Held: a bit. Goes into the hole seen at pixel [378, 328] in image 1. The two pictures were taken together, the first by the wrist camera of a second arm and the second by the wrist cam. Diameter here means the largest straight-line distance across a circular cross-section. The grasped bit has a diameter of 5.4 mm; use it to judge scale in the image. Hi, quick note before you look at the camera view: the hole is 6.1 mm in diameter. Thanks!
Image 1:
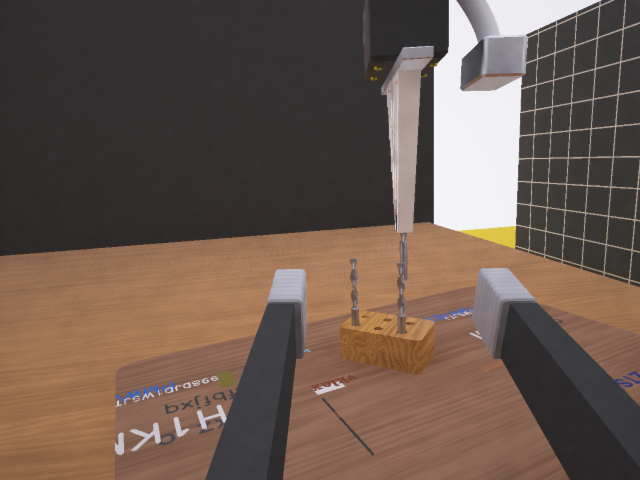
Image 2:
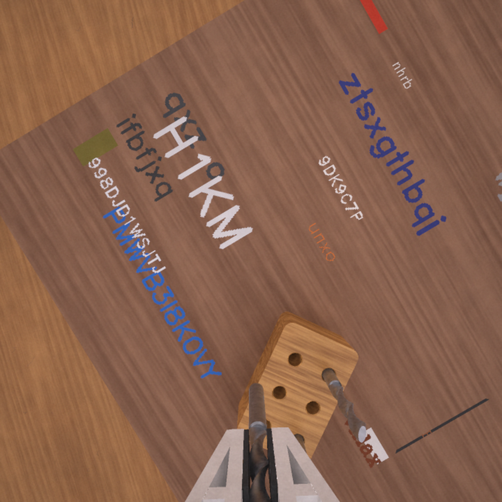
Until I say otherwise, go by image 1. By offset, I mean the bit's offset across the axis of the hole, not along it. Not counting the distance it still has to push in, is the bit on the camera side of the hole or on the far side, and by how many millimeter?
On the far side, 27.5 mm.

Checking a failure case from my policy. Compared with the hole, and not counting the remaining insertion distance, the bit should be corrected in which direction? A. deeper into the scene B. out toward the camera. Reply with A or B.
B

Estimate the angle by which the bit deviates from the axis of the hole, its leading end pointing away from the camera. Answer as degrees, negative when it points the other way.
0

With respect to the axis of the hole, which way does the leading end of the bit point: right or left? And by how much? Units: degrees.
0°

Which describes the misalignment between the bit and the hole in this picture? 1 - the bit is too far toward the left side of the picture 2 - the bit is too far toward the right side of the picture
2

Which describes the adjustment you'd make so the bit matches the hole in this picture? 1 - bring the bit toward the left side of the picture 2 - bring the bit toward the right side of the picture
1

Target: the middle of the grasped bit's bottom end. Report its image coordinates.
(403, 279)

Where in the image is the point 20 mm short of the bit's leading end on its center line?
(403, 252)

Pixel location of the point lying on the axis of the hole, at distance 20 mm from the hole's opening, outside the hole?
(377, 300)

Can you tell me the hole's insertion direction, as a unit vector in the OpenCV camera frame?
[0.05, 0.98, 0.19]

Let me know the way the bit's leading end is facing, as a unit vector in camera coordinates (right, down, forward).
[0.05, 0.98, 0.19]

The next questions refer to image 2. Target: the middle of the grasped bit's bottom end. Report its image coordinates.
(256, 389)

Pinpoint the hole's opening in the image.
(313, 408)

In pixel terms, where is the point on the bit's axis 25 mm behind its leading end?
(257, 425)

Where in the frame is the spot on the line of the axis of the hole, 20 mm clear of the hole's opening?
(322, 433)

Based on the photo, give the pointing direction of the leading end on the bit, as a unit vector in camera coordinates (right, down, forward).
[0.00, -0.04, 1.00]

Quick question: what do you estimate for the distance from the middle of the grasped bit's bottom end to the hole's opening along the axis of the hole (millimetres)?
26.1

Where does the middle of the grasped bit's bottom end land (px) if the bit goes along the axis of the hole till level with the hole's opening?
(255, 364)

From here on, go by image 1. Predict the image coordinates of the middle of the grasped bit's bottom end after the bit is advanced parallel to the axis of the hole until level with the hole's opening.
(404, 313)
